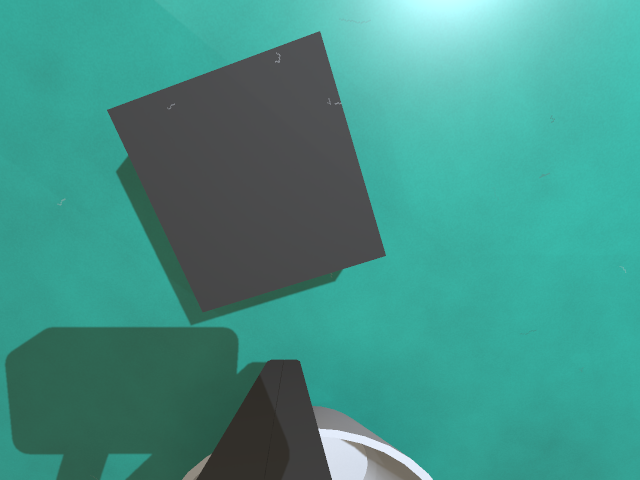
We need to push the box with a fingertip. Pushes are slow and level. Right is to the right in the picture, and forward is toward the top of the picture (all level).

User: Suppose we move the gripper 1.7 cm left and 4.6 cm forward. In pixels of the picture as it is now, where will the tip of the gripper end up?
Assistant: (231, 251)

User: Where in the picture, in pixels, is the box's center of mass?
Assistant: (263, 179)

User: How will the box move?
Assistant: It slides, and turns clockwise by about 15° (seen from above).
